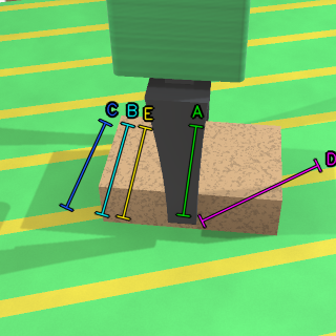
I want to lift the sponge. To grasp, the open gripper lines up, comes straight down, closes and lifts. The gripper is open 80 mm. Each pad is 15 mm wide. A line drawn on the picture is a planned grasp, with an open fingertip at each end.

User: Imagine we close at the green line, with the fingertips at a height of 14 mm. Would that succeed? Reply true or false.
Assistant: true
